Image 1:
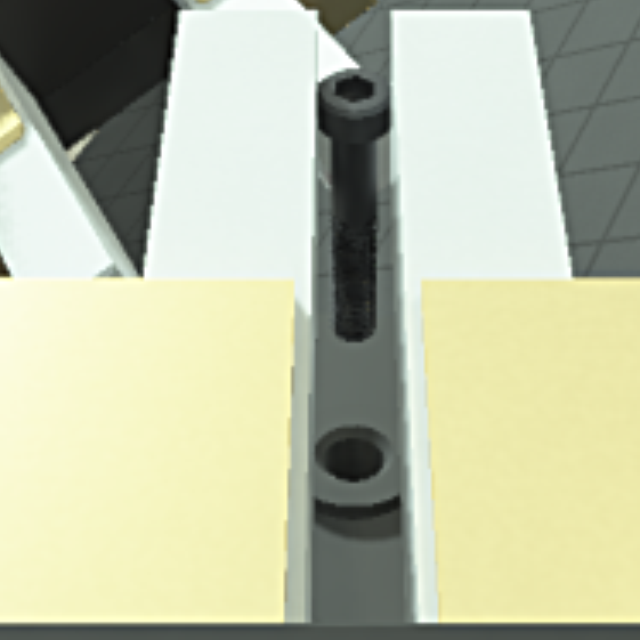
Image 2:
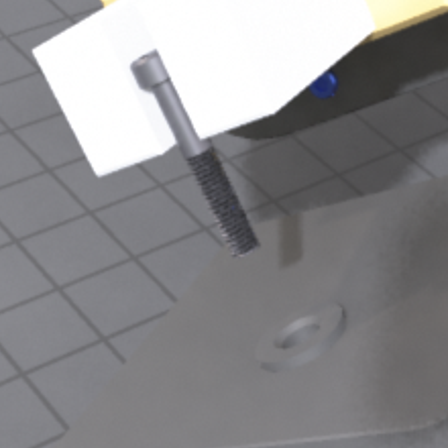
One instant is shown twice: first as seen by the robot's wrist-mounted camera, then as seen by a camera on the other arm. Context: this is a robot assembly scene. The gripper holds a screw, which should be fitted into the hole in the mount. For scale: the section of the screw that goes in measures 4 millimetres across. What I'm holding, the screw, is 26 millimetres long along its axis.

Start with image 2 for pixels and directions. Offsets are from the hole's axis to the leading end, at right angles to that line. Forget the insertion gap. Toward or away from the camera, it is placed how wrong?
Too much toward the camera

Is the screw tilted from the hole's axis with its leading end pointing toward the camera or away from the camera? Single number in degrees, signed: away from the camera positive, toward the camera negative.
-6

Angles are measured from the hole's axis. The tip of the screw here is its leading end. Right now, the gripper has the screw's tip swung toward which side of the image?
Left

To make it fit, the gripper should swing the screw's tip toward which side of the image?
Right
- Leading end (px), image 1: (353, 327)
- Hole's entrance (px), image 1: (353, 453)
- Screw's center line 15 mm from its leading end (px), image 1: (354, 194)
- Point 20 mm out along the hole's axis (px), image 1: (353, 268)
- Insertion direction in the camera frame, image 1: [0.00, 0.91, 0.41]
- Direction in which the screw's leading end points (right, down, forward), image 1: [0.00, 0.86, 0.52]
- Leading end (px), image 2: (246, 251)
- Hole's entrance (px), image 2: (297, 332)
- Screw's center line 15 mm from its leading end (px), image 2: (193, 139)
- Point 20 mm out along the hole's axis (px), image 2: (222, 200)
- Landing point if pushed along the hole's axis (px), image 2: (295, 336)
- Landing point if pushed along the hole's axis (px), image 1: (353, 445)

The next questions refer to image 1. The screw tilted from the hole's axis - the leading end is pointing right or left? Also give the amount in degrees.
0°
